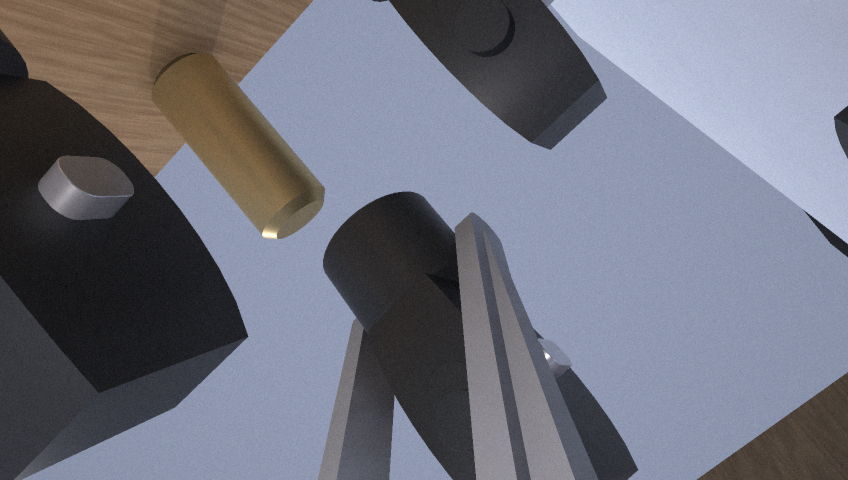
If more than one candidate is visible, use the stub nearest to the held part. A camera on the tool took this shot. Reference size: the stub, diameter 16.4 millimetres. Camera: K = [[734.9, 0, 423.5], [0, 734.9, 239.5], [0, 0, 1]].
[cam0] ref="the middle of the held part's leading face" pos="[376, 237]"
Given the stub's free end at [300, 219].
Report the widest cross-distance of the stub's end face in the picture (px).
59
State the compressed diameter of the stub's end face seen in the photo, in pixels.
16
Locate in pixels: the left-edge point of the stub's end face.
[277, 238]
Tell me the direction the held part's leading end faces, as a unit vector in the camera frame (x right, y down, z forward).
[-0.56, -0.68, 0.47]
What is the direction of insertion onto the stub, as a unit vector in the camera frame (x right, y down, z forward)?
[-0.65, -0.75, 0.14]
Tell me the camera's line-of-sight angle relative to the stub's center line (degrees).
75
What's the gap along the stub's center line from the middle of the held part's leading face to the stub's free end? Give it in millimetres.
13.4 mm
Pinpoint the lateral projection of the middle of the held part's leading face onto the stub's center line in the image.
[340, 267]
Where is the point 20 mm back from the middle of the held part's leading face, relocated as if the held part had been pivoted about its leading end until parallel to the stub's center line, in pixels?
[438, 311]
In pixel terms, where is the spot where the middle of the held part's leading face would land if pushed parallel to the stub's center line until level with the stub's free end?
[336, 190]
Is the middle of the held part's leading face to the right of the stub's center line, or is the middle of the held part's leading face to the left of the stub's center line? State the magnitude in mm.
9.8 mm right
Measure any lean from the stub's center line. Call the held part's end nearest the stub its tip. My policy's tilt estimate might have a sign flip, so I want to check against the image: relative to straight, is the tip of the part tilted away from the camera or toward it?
The tip is tilted away from the camera.
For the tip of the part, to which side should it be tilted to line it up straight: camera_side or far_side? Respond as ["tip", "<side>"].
["tip", "camera_side"]
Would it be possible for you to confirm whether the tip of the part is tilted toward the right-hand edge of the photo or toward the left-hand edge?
It is tilted toward the right-hand edge.
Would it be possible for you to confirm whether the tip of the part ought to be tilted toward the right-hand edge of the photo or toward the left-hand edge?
It ought to be tilted toward the left-hand edge.
